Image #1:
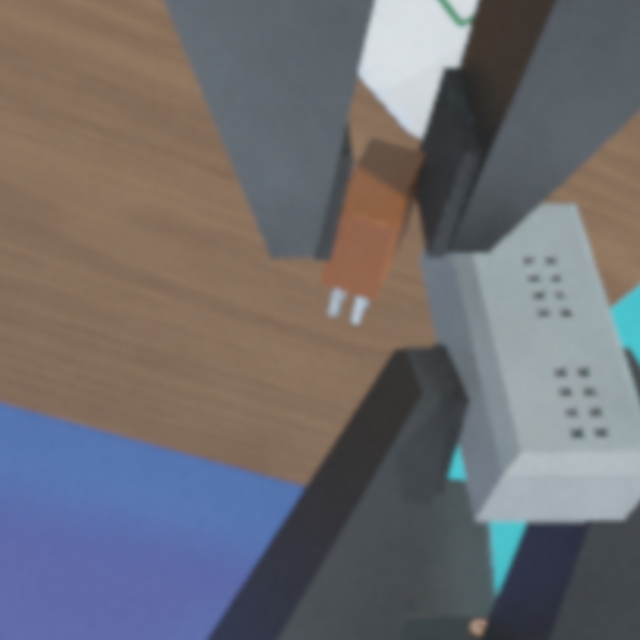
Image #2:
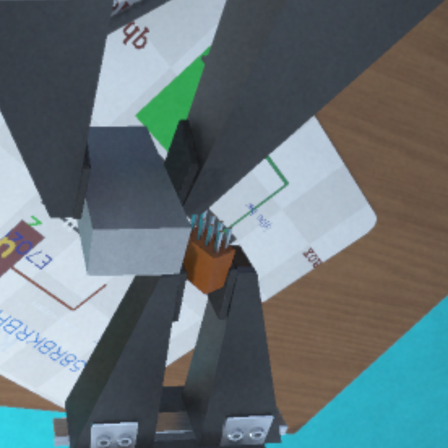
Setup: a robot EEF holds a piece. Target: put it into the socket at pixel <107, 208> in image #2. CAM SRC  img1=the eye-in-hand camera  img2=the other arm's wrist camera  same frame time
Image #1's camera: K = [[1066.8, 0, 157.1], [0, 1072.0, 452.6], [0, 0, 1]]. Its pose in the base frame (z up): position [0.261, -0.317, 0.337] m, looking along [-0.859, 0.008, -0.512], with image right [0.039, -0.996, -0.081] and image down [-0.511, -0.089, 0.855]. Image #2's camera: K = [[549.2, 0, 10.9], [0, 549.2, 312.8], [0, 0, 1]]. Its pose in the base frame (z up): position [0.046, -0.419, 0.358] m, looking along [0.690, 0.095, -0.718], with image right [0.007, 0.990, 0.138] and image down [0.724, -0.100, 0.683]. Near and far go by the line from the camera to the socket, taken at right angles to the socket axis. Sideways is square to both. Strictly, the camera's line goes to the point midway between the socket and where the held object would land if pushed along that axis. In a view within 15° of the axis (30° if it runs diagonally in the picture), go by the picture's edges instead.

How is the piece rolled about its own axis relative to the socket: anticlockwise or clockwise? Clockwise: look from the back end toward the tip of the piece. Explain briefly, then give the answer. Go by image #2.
Across its tip, its midline runs from x=199, y=210 to x=226, y=230
Matched to the socket, that would run from x=207, y=209 to x=218, y=232
So it's rolled about 26° clockwise
Final answer: Clockwise
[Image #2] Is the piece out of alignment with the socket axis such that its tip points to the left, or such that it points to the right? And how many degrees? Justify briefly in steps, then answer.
Tip at x=212, y=220
20 mm back along its center line: x=199, y=272
If it were straight, that would be at x=196, y=272
The difference has a component of 2.5 px to the right
At about 3.29 px/mm, that's 2.5 / 3.29 = 0.8 mm
Its back end leans asin(0.8 / 20) = 2° that way, so its tip points to the left
Final answer: Left, 2°
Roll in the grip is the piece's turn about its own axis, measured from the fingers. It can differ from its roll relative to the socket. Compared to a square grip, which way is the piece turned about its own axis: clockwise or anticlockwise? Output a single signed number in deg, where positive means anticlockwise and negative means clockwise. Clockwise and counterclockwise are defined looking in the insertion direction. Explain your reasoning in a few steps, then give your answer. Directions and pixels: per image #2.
Across its tip, its midline runs from x=199, y=210 to x=226, y=230
Square in the fingers, that would run from x=207, y=209 to x=218, y=232
So it's rolled about 26° clockwise
Final answer: -26
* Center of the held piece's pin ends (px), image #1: x=356, y=291
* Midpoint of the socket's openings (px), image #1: x=546, y=285
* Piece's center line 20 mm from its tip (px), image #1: x=379, y=192
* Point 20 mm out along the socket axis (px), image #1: x=597, y=190
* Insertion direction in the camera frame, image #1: [-0.04, 0.52, 0.85]
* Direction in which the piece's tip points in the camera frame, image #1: [0.00, 0.53, 0.85]
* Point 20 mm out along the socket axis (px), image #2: x=99, y=262
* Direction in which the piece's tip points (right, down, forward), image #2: [-0.05, -0.70, -0.71]
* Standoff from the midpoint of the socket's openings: 2.5 mm
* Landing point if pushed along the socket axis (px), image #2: x=214, y=213
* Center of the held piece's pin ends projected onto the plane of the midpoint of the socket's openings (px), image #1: x=353, y=302
